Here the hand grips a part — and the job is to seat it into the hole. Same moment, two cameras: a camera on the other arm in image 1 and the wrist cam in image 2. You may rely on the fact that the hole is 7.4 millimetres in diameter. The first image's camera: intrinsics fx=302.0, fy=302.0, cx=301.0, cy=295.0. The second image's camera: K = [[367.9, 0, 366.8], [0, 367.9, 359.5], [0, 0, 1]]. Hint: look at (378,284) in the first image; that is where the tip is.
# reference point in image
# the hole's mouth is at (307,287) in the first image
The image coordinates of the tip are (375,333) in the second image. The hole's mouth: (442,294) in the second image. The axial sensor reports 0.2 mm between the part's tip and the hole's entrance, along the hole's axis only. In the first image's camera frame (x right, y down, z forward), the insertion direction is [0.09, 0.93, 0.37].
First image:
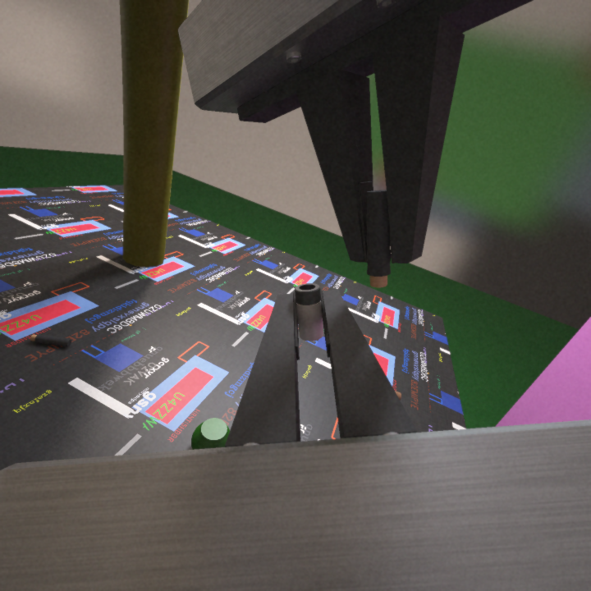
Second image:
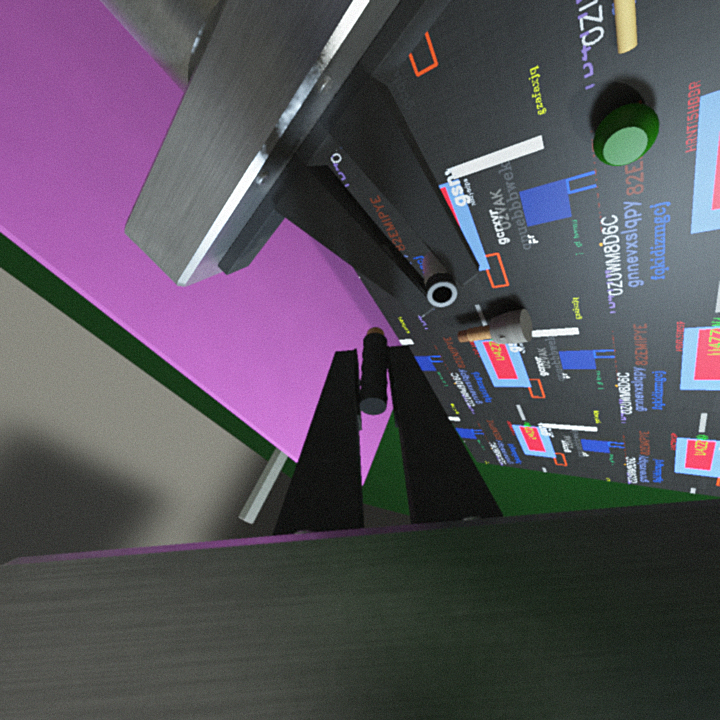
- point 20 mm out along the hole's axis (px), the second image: (448,329)
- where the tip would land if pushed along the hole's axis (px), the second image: (375,333)
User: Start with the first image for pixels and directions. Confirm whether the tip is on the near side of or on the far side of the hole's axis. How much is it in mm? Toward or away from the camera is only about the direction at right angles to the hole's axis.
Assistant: near side, 1.4 mm
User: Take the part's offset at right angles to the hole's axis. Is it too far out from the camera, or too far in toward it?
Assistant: Too far in toward the camera, 1.4 mm.
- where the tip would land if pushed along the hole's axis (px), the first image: (378,285)
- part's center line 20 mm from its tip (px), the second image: (374,368)
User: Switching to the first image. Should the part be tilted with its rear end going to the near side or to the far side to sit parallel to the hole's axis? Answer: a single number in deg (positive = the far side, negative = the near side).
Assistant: 0
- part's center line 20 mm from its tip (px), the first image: (378,237)
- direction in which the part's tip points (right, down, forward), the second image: [0.04, -0.69, 0.72]
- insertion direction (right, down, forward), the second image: [0.04, -0.69, 0.73]
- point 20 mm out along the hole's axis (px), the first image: (303,242)
